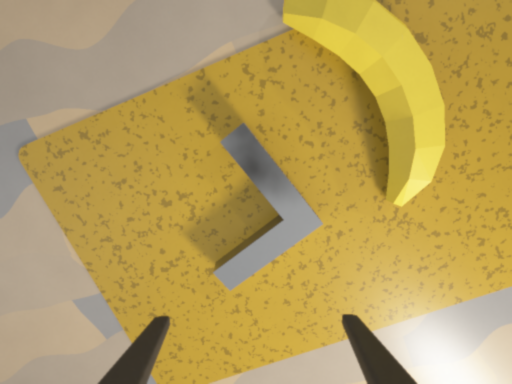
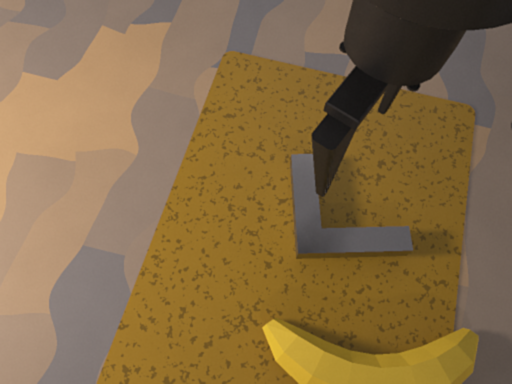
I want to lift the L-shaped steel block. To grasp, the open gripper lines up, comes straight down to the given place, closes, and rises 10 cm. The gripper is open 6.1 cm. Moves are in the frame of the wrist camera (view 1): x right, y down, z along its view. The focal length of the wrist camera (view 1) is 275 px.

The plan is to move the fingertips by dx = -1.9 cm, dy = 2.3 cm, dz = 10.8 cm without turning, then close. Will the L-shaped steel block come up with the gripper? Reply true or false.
false

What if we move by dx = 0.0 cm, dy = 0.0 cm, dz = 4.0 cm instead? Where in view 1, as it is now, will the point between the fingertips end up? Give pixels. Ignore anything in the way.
(256, 282)

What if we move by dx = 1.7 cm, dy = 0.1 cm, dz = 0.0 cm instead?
(304, 324)
